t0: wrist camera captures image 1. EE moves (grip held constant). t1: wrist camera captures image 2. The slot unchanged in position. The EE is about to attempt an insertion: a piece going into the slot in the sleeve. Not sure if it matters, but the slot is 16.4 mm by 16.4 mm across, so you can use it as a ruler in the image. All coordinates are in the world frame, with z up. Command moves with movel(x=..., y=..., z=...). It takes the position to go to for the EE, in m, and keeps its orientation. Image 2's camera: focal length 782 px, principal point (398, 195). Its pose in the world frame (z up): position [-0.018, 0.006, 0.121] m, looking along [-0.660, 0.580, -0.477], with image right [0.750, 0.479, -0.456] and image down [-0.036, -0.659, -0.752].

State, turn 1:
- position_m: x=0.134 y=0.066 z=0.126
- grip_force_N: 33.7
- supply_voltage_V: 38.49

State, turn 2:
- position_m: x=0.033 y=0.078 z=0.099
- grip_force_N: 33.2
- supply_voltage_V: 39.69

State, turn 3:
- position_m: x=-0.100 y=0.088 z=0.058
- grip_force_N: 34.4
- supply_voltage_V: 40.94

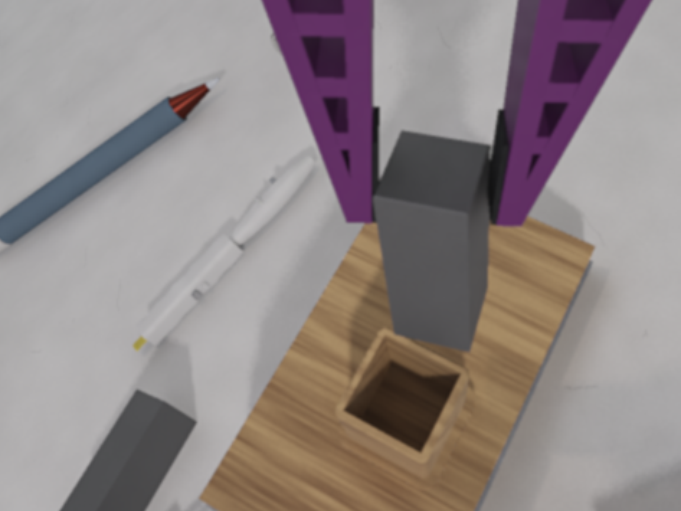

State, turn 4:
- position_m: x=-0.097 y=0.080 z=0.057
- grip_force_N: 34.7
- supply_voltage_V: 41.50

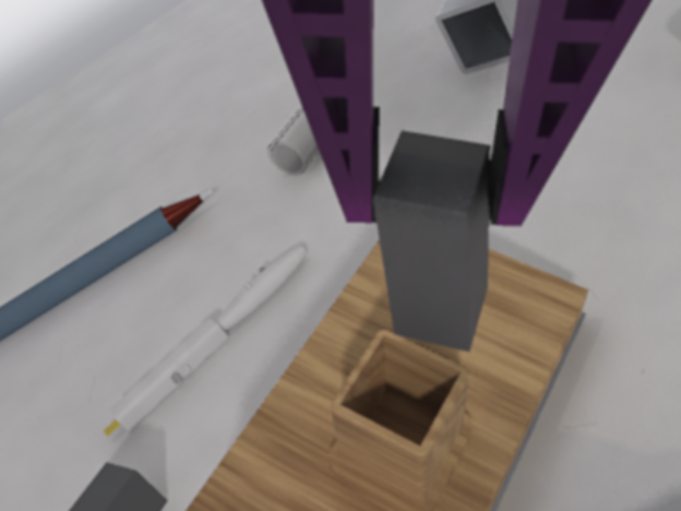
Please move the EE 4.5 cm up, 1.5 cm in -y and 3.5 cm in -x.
movel(x=-0.132, y=0.065, z=0.102)
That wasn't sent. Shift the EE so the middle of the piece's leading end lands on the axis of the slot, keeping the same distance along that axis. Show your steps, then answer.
Now at x=-0.097 y=0.080 z=0.057
Move by x=0.000 y=-0.017 z=0.000
x: -0.097 + 0.000 = -0.097
y: 0.080 - 0.017 = 0.063
z: 0.057 + 0.000 = 0.057
Answer: movel(x=-0.097, y=0.063, z=0.057)
